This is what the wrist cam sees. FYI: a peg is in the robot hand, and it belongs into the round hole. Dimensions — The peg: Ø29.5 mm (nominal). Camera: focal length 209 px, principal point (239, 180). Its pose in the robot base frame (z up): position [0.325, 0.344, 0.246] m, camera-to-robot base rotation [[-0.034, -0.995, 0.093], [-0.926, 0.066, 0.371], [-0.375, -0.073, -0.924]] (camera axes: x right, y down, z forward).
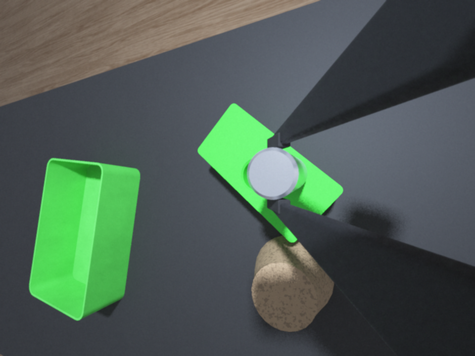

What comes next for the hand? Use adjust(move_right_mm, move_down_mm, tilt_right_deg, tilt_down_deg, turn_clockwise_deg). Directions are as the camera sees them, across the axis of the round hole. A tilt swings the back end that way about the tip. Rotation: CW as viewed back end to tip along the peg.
adjust(-32.8, -1.3, 0, -6, 0)
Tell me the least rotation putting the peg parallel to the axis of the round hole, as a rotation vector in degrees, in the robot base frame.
[0, 6, 0]
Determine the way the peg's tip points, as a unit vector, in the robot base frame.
[0.10, 0.00, -0.99]
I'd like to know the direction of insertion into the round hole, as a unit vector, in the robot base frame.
[0.00, 0.00, -1.00]
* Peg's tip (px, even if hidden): (289, 173)
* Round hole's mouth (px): (257, 174)
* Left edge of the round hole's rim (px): (242, 175)
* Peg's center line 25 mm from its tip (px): (285, 173)
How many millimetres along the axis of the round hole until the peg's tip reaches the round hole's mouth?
Can't tell exactly at this size: about 0 to 18 mm. A closer look would settle it.
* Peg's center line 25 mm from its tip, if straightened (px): (284, 170)
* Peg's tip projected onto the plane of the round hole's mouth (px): (291, 174)
